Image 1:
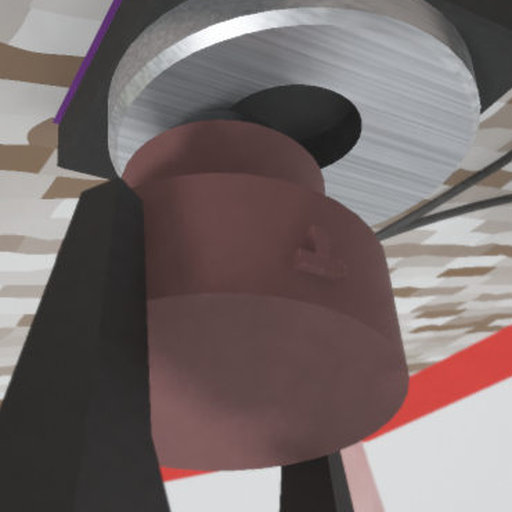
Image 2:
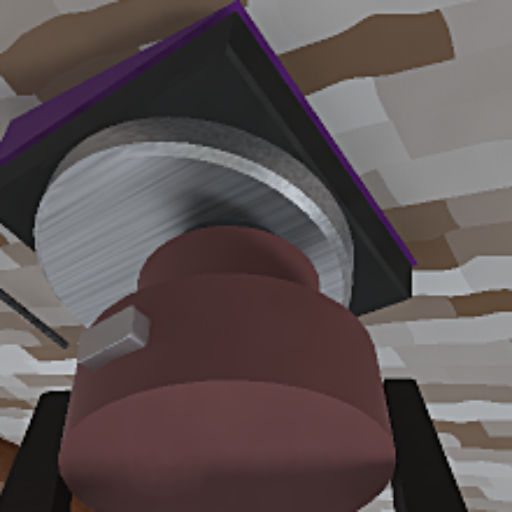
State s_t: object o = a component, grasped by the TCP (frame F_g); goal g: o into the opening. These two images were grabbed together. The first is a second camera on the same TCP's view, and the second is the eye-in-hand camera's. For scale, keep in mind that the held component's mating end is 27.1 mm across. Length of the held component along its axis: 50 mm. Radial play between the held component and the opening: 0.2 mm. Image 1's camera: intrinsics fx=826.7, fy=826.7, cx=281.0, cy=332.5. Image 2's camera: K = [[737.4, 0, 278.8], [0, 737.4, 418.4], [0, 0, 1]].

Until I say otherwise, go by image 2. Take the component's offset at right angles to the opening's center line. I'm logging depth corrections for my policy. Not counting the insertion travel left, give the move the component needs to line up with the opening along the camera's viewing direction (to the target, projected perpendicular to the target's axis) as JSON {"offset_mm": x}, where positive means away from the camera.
{"offset_mm": 13}
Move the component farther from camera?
Yes
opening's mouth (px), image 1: x=289, y=133
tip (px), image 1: x=223, y=162
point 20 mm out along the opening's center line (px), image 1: x=298, y=225
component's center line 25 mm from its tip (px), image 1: x=223, y=269
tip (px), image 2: x=229, y=264
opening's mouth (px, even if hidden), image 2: x=221, y=292
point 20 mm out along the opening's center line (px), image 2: x=206, y=361
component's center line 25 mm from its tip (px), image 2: x=229, y=359
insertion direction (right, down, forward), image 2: [0.11, -0.83, 0.55]
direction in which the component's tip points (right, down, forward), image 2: [-0.04, -0.85, 0.53]
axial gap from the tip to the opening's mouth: 4 mm
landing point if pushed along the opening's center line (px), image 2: x=232, y=252
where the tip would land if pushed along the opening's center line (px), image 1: x=222, y=146
